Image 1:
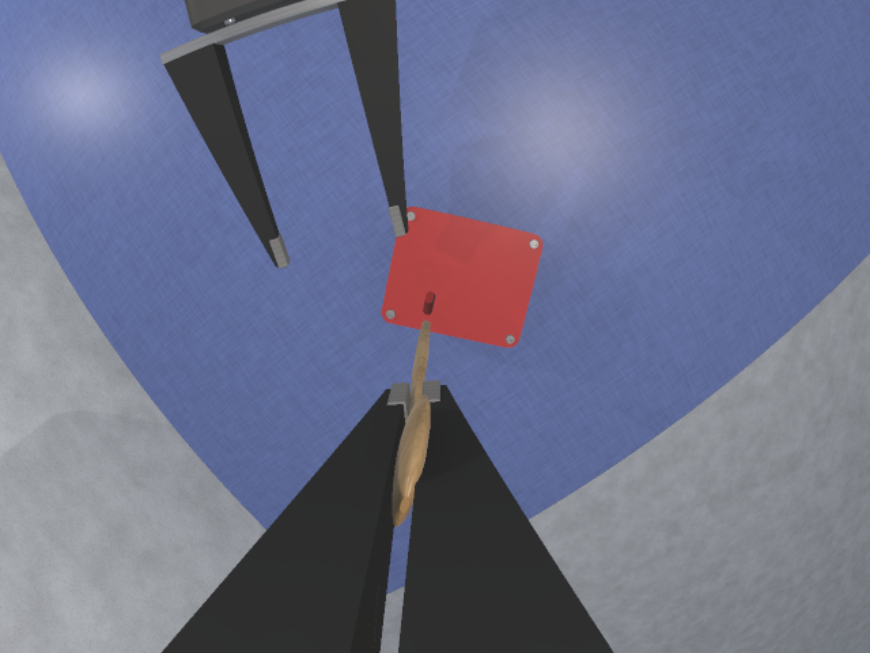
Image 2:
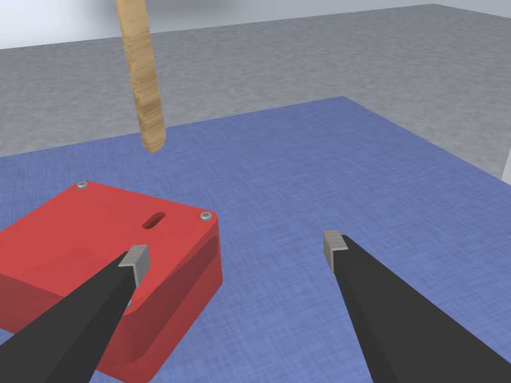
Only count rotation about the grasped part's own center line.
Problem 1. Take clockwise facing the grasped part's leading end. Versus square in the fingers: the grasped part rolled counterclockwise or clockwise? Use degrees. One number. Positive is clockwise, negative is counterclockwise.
-21
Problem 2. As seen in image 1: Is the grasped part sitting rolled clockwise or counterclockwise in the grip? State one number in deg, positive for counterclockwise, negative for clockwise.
-21
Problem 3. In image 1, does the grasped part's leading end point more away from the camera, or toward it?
Away
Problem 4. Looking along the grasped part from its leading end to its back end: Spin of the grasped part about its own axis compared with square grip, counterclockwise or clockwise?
Counterclockwise
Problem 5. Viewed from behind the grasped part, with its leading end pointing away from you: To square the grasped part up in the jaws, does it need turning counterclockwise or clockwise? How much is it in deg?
Counterclockwise, 21°
